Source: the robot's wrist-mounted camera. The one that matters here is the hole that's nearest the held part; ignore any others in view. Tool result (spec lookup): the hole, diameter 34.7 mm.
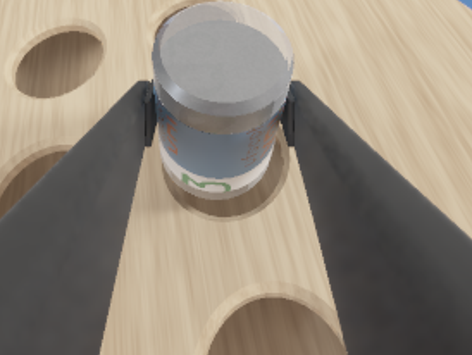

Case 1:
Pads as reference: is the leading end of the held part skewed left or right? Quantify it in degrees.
left, 2°

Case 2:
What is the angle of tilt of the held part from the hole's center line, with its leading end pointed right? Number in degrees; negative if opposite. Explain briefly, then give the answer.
Leading end at [215, 145]
30 mm back along its center line: [220, 89]
If it were straight, that would be at [204, 86]
The difference has a component of 14.7 px right
At about 3.91 px/mm, that's 14.7 / 3.91 = 3.8 mm
Its top leans asin(3.8 / 30) = 7° that way, so its leading end points left
=> -7

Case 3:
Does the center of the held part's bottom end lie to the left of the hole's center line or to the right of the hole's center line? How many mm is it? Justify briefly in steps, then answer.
Leading end at [215, 145], hole at [225, 154]
Gap along the axis ≈ 3.4 mm
Pushed straight in, it lands at [216, 150]
Its miss has a component of 8.2 px left
Scale that way ≈ 3.3 px/mm
Offset = 8.2 / 3.3 = 2.5 mm
=> left, 2.5 mm

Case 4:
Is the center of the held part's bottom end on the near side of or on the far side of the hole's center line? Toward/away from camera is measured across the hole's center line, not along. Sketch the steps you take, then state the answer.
Leading end at [215, 145], hole at [225, 154]
Gap along the axis ≈ 3.4 mm
Pushed straight in, it lands at [216, 150]
Its miss has a component of 4.7 px to the far side
Scale that way ≈ 3.12 px/mm
Offset = 4.7 / 3.12 = 1.5 mm
=> far side

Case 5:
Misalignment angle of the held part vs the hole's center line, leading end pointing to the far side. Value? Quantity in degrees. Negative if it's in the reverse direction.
2

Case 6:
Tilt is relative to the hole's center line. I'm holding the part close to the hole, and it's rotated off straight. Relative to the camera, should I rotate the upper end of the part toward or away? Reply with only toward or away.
away
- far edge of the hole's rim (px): [216, 104]
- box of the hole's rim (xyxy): [168, 104, 282, 213]
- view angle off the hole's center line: 27°
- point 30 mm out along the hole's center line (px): [216, 97]
